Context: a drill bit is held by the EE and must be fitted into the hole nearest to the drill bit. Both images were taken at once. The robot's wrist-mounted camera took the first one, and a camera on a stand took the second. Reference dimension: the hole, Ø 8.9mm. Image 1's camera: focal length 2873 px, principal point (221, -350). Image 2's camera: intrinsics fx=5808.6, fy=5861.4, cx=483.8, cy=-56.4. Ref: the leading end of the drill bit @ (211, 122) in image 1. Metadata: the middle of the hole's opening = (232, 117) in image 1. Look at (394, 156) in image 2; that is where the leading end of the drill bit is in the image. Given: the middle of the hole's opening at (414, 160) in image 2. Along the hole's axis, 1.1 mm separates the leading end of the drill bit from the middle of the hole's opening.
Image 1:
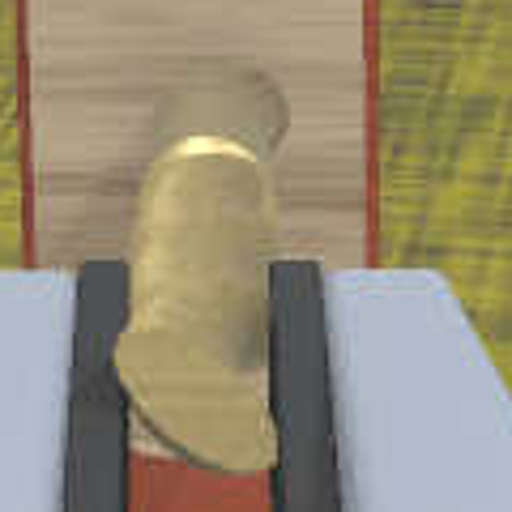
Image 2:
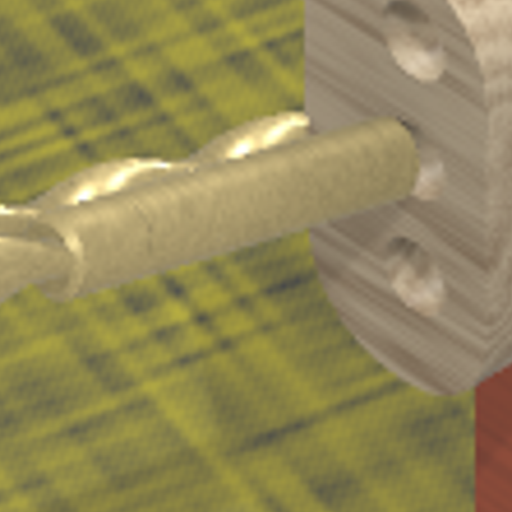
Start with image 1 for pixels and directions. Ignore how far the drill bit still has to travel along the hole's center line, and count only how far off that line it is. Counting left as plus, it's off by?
1.7 mm
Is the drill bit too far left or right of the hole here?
left
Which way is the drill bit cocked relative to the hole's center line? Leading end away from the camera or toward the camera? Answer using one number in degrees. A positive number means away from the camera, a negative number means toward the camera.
16
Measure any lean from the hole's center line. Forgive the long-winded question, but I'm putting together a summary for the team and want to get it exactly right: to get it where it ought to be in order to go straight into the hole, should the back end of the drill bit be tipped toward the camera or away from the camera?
Away
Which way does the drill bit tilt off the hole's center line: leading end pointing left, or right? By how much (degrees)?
0°
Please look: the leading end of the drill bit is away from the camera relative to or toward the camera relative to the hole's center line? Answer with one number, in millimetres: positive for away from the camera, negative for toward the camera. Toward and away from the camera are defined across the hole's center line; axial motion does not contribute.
-0.1
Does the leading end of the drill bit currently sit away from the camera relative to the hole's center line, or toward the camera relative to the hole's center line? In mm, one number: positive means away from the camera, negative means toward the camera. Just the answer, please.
-0.1
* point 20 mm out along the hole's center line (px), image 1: (236, 223)
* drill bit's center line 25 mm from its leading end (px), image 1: (208, 163)
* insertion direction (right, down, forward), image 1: [-0.01, -0.22, 0.98]
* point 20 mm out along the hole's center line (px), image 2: (265, 250)
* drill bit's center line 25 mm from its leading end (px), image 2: (211, 210)
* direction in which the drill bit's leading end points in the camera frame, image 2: [0.69, -0.18, 0.70]
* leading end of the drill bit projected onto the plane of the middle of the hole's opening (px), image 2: (402, 151)
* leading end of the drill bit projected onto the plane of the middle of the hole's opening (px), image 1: (211, 117)
